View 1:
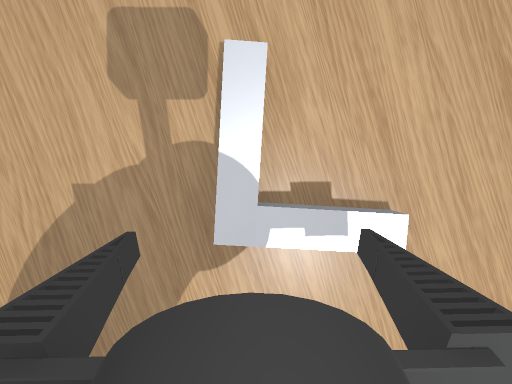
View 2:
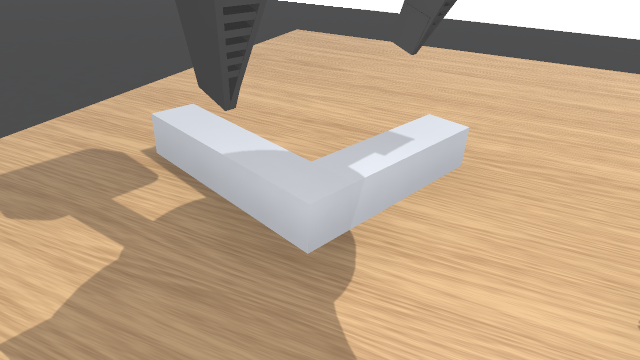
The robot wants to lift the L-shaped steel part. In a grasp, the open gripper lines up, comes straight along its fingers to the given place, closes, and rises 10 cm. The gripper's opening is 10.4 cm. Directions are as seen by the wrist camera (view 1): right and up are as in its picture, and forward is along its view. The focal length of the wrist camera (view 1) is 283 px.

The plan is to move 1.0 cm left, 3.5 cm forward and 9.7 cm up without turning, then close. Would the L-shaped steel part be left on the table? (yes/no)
yes

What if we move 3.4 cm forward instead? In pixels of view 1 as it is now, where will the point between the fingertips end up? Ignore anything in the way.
(250, 232)

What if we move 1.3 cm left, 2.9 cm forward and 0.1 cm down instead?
(228, 234)

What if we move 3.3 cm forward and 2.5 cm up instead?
(250, 190)

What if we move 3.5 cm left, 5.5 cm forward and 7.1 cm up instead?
(199, 120)
